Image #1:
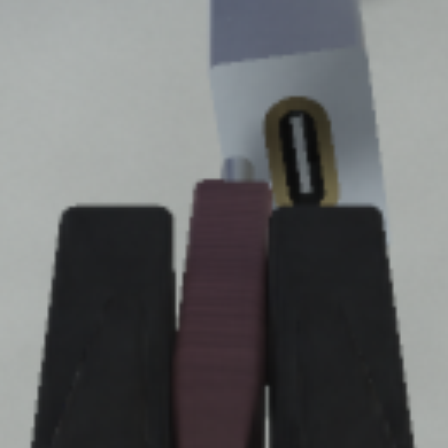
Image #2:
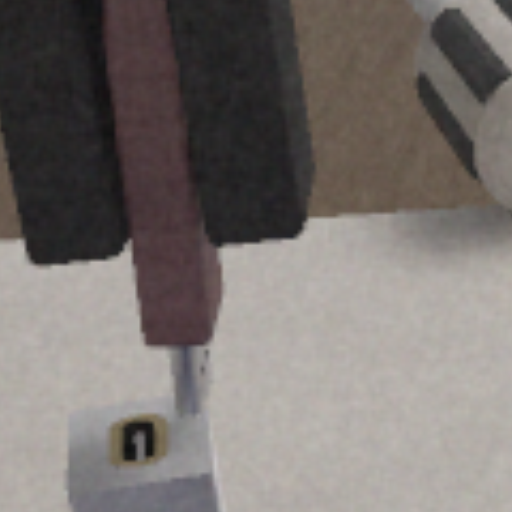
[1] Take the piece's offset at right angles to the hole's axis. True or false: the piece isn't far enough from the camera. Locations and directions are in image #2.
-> False

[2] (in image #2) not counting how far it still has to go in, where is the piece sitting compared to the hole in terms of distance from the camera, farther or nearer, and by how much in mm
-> farther, 1.5 mm

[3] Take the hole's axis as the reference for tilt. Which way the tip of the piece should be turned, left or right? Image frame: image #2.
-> It should be turned to the right.

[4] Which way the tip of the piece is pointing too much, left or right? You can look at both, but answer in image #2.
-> It points too much to the left.

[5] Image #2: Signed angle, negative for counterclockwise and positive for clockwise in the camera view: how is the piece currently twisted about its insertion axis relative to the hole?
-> 8°

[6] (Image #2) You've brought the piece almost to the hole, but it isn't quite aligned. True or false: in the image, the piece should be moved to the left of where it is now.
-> True
